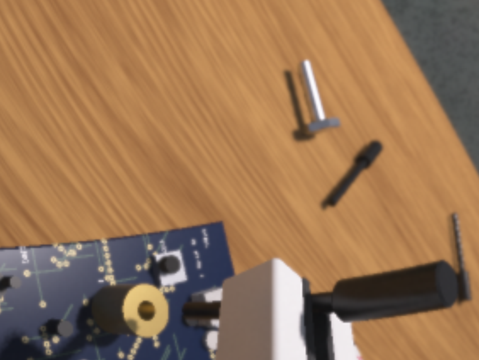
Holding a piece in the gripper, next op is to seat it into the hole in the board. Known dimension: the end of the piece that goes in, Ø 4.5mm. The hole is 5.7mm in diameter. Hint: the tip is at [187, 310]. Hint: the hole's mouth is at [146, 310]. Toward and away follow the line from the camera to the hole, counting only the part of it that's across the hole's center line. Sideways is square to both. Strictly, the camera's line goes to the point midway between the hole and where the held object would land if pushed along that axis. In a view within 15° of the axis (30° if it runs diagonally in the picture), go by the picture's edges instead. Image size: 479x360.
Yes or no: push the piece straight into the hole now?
Yes. It's lined up and straight, so push it straight in.
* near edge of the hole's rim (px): [137, 310]
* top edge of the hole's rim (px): [146, 300]
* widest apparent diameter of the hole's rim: 21 px
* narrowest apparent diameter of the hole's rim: 18 px
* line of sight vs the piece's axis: 40°
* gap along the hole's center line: 16.2 mm
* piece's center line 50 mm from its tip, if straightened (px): [375, 296]
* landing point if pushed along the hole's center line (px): [146, 310]
